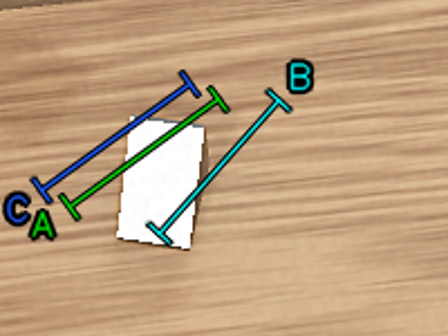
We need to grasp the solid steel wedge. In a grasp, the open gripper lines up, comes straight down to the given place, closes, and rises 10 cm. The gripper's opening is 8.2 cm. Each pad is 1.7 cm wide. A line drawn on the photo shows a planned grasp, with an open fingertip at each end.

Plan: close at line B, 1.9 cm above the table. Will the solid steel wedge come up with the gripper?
No.
